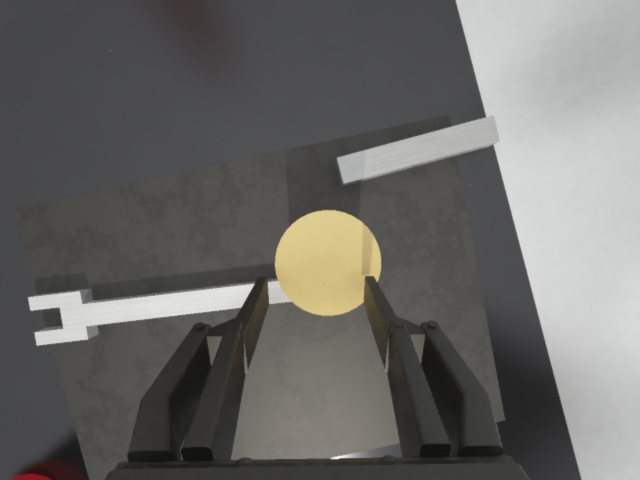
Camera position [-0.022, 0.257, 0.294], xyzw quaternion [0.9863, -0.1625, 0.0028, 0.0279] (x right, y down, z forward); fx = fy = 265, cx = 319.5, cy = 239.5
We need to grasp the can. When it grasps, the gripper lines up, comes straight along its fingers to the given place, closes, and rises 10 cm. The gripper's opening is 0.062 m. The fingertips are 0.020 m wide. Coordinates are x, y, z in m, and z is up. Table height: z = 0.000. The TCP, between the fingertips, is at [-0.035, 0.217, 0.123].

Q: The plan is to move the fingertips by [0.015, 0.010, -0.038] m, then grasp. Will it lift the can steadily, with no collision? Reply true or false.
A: false

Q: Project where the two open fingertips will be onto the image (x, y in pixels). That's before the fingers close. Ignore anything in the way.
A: [291, 261] and [370, 260]

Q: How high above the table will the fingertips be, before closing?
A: 0.086 m

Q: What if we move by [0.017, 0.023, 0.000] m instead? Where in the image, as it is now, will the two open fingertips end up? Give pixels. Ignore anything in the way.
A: [281, 249] and [377, 248]

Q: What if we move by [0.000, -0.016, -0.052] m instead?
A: [285, 293] and [359, 293]
